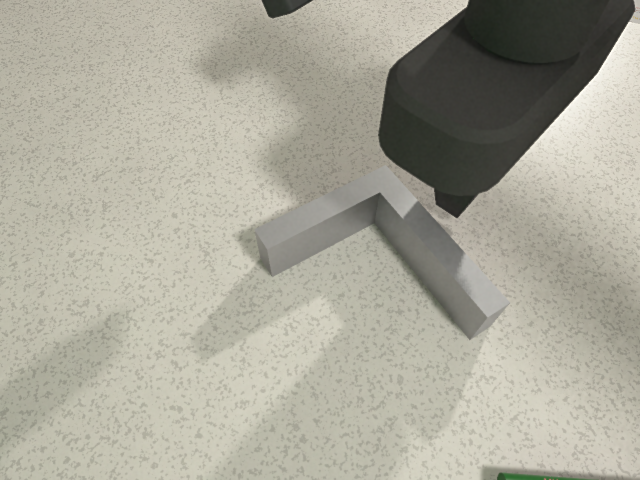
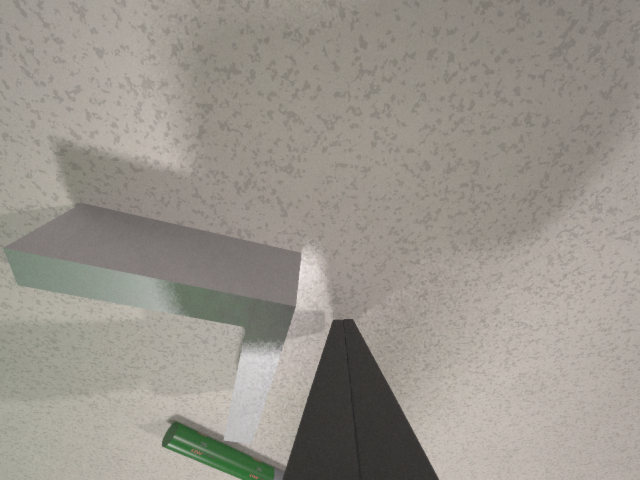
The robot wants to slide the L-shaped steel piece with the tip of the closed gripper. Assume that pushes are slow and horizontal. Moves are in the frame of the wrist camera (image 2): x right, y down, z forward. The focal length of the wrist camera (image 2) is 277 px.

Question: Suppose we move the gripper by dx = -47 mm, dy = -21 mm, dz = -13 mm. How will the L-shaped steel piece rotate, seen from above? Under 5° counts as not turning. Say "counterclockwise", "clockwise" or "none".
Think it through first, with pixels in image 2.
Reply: The push goes from [342, 328] to [243, 292].
In image 2, it goes mostly left.
The center of mass is at [224, 322]. Projected to the push's height, it's at [230, 307].
The push's line passes above the center of mass.
Pushing left, above the center of mass, turns it counterclockwise.
Answer: counterclockwise
